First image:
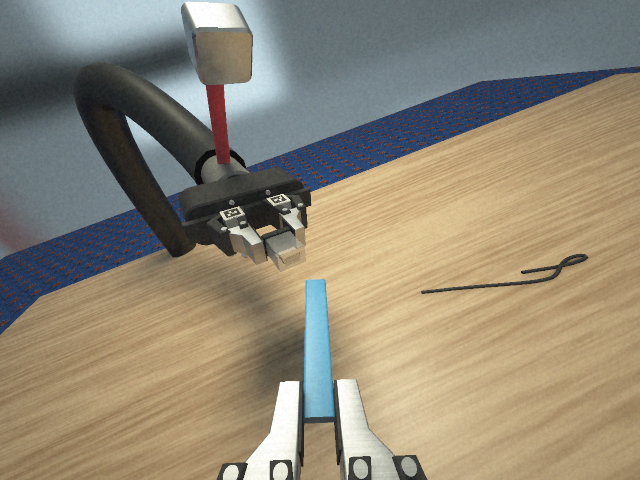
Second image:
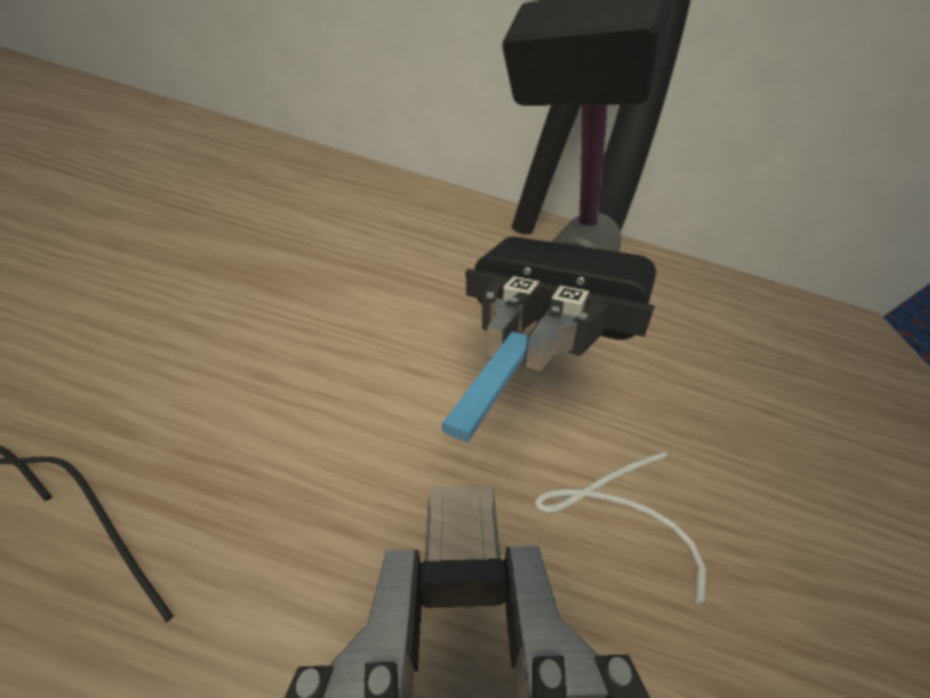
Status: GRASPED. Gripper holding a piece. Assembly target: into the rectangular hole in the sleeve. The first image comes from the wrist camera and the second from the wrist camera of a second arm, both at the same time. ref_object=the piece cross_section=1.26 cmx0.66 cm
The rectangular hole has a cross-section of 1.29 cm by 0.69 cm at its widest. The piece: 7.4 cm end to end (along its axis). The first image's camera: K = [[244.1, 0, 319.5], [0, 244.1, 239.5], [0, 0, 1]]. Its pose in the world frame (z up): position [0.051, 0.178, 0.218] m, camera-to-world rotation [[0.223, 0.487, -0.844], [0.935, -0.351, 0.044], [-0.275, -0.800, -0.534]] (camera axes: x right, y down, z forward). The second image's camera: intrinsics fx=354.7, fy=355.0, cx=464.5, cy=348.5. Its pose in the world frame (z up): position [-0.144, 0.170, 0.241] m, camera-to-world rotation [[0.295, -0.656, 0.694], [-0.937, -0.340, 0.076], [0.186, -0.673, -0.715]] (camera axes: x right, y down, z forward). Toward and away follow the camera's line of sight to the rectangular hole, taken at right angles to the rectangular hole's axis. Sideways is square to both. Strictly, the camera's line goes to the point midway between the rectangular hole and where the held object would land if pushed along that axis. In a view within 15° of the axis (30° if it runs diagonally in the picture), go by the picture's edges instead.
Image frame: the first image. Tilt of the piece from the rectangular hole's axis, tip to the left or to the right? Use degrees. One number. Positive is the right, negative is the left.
+27.1
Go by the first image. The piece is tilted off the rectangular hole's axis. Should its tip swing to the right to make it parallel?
No
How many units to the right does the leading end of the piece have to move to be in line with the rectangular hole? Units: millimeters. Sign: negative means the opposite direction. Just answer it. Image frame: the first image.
-1.7
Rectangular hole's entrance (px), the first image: [292, 259]
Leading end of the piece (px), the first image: [315, 283]
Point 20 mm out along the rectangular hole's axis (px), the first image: [306, 275]
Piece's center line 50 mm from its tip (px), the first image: [317, 360]
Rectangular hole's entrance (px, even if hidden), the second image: [461, 498]
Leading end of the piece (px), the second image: [455, 432]
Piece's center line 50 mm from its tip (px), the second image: [504, 363]
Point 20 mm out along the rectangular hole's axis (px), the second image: [460, 450]
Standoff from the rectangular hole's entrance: 28.7 mm
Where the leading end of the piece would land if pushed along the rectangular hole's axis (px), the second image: [455, 499]
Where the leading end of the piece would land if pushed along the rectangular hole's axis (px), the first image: [295, 258]
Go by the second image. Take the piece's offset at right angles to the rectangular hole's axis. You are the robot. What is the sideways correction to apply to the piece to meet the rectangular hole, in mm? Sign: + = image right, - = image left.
+2.0 mm
